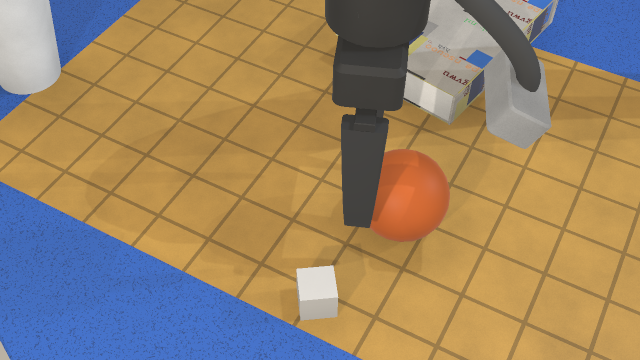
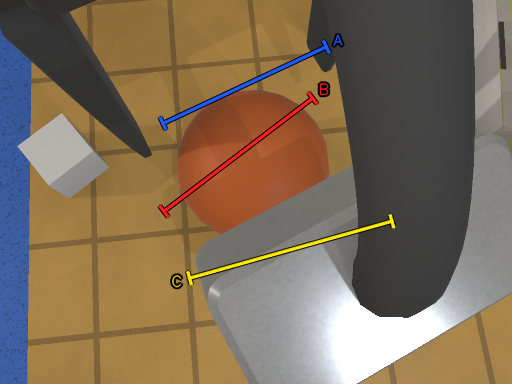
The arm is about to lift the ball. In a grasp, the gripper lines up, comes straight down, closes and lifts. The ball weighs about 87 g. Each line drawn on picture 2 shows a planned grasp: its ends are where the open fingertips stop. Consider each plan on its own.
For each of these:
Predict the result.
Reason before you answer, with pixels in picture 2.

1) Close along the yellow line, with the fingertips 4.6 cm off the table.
Open fingertips: (189, 278) and (391, 221)
Way in: clear.
Between the pads: nothing. They close 0.3 cm to the side of it.
Answer: The fingers miss it, and close on air.

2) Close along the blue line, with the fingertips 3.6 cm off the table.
Open fingertips: (163, 123) and (326, 46)
Way in: clear.
The fingers overlap it by 1.6 cm from their tips.
They only catch its edge, so the first finger pushes it aside.
Answer: A finger catches its edge, and pushes it aside.
